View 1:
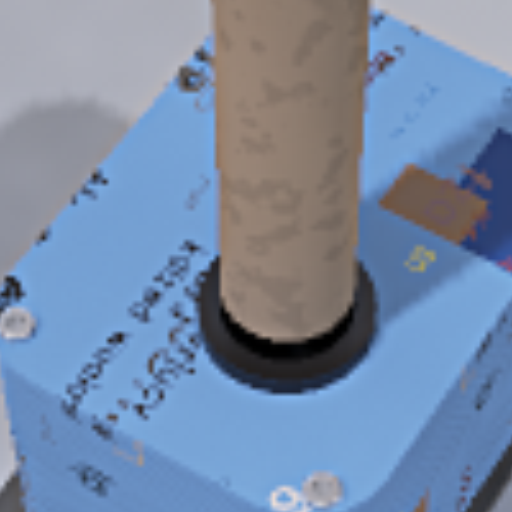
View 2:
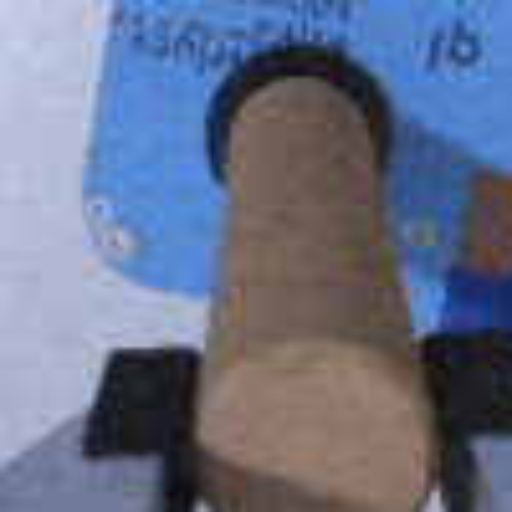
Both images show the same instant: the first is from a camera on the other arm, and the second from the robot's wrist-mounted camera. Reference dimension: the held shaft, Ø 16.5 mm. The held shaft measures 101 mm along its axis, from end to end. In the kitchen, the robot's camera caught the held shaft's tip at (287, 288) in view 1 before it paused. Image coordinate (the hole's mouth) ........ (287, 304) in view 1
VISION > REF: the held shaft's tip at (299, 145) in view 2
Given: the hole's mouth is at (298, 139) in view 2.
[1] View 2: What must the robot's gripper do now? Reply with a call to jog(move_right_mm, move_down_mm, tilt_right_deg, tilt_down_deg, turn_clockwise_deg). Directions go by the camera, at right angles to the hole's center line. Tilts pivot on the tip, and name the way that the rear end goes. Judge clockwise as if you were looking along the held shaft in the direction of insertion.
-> jog(0.0, 0.0, 0, 0, 0)
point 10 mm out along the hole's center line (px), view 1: (287, 257)
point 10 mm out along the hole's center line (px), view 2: (299, 157)
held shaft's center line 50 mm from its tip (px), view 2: (305, 258)
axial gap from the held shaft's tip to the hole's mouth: 3.3 mm
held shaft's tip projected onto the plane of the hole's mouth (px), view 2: (299, 139)
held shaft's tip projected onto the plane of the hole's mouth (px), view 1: (287, 304)
